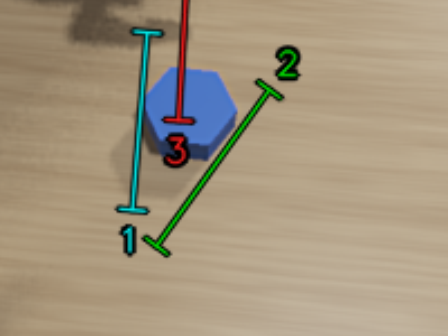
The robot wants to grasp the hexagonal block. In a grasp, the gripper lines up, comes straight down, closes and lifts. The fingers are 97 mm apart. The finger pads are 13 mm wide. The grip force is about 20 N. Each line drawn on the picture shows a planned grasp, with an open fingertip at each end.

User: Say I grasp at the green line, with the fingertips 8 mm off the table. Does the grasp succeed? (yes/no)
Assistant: no
